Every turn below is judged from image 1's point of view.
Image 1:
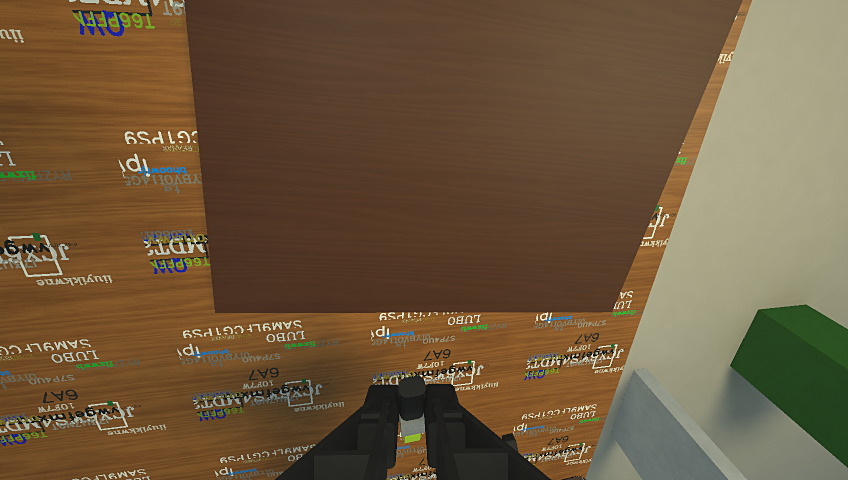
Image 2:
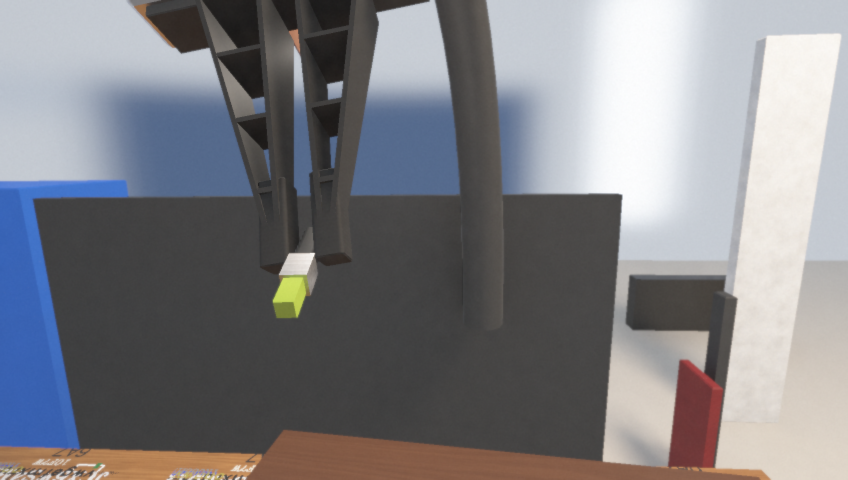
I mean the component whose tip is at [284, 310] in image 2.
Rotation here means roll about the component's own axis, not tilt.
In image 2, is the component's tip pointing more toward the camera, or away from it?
Toward
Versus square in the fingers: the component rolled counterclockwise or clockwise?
Counterclockwise
